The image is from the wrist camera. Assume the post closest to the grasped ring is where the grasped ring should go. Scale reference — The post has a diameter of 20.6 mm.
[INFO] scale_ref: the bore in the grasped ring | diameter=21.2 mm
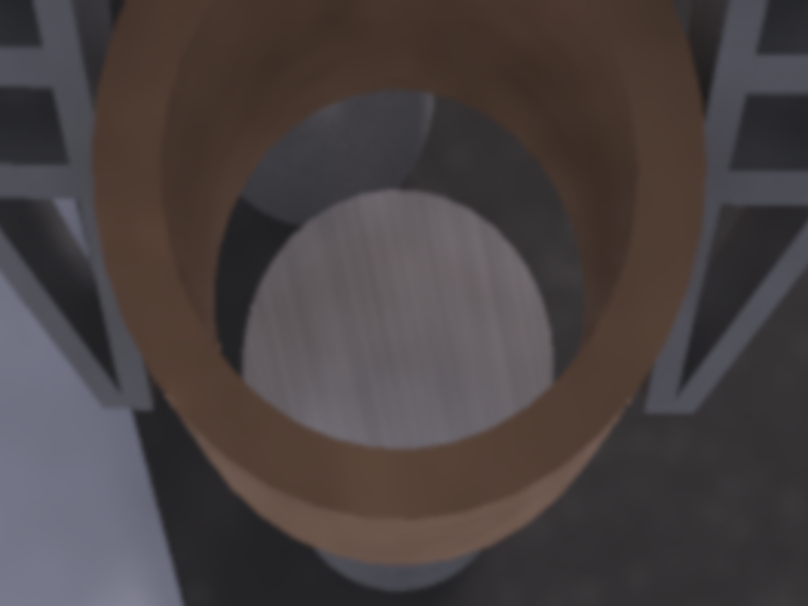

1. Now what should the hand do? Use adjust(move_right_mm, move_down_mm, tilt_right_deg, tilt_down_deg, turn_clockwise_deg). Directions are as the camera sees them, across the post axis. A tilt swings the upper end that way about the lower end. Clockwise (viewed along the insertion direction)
adjust(0.0, 0.0, 0, 0, 0)
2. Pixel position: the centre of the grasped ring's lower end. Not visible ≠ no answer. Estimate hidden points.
[399, 307]
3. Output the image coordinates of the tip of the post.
[398, 368]
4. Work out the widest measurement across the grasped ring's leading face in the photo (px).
540
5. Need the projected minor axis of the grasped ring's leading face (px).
476
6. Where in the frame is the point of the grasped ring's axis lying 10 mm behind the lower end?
[399, 251]
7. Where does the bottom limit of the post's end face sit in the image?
[398, 536]
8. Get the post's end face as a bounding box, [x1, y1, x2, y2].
[245, 191, 552, 535]
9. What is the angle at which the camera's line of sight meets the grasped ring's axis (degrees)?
14.0
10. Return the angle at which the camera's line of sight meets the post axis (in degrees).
12.2
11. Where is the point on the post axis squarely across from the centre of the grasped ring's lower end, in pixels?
[398, 307]
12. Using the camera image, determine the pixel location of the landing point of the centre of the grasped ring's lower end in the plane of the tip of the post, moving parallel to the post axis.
[399, 369]
